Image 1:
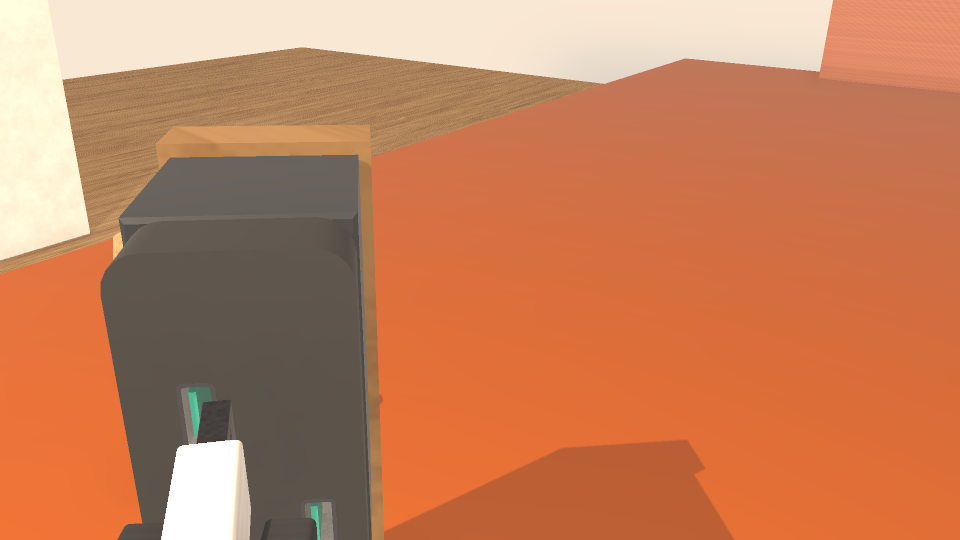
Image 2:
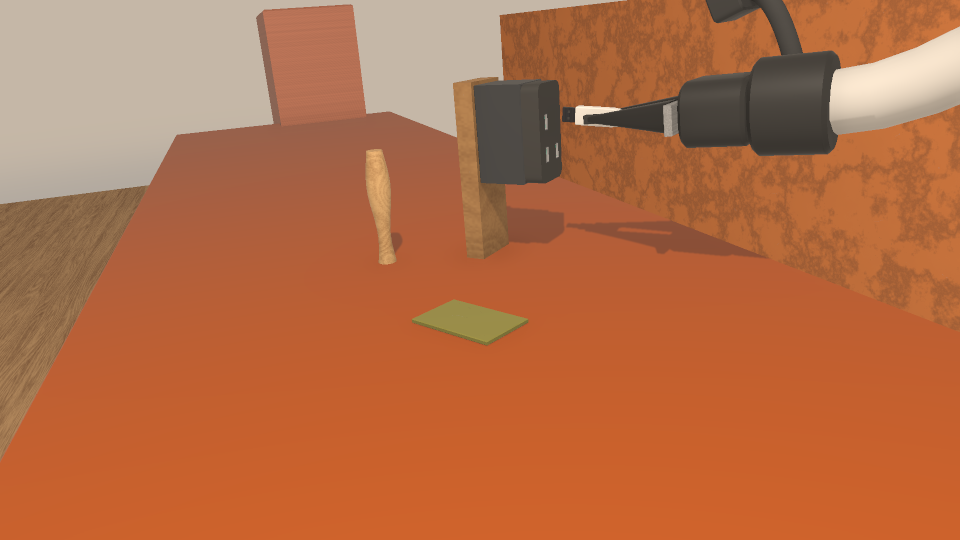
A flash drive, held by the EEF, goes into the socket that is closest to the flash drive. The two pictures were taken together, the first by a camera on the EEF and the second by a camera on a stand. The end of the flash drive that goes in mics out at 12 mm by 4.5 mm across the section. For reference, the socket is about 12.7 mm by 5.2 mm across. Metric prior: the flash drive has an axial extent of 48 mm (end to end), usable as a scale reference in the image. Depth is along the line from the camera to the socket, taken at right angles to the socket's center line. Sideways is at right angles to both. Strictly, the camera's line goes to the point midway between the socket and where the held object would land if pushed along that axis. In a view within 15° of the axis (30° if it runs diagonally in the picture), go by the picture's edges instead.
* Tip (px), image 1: (220, 429)
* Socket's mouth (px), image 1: (199, 416)
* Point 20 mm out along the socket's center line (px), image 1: (176, 486)
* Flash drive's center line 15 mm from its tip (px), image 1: (214, 492)
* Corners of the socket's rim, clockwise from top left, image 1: (180, 387), (210, 386), (217, 444), (189, 446)
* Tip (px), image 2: (563, 114)
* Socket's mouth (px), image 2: (546, 122)
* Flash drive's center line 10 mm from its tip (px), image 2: (574, 114)
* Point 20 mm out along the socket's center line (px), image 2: (568, 122)
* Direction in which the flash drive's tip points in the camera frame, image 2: [-0.91, -0.15, 0.40]
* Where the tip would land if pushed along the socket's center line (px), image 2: (549, 114)
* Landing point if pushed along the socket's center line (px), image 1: (232, 388)

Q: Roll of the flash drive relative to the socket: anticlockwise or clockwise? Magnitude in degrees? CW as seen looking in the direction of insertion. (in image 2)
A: 0°

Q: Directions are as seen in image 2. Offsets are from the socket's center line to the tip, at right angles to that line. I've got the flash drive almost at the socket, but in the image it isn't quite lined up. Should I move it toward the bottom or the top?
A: bottom

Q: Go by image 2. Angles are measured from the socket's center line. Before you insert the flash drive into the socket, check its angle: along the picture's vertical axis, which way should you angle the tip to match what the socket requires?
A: Down

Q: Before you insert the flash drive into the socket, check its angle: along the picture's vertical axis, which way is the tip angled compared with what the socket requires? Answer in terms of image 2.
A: Up

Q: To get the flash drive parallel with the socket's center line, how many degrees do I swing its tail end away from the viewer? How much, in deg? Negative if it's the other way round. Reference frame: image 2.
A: -5

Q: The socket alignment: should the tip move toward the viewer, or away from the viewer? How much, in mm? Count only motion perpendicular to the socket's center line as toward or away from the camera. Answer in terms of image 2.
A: 5.6 mm toward

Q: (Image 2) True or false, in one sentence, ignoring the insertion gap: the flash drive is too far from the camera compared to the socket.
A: True, it is too far from the camera.

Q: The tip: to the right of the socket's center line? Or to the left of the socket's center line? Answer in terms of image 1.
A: Right

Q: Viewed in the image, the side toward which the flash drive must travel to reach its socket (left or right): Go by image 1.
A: Left
